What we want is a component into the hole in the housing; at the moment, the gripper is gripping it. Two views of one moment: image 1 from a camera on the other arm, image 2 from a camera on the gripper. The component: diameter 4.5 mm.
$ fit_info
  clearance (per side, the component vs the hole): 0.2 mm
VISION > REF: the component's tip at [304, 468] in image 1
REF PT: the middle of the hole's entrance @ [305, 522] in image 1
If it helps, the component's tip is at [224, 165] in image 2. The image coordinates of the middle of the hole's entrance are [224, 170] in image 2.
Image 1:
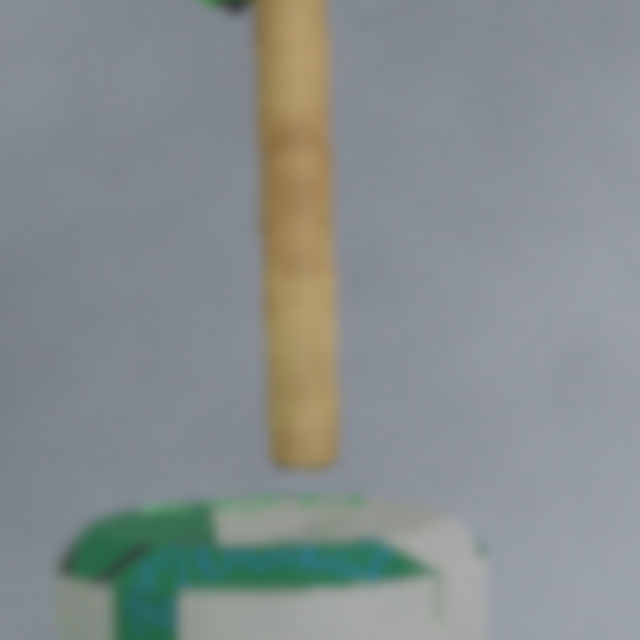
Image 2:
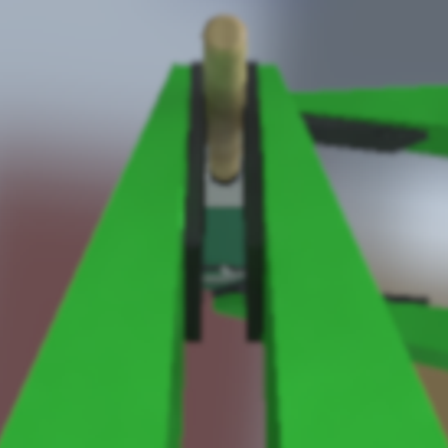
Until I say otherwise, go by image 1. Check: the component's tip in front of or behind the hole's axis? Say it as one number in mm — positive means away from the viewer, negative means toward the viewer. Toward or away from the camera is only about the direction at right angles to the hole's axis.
0

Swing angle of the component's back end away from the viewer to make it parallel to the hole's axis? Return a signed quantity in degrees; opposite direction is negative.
0

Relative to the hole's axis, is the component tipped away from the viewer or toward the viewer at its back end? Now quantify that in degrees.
0°
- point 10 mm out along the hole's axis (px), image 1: [300, 361]
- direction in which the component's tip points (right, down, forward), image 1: [0.04, 0.97, 0.24]
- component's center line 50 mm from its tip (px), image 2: [224, 80]
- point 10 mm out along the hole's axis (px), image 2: [224, 157]
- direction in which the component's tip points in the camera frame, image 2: [-0.01, 0.26, 0.97]
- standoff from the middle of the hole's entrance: 3 mm
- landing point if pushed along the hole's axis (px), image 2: [224, 170]
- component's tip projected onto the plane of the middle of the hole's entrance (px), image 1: [305, 522]
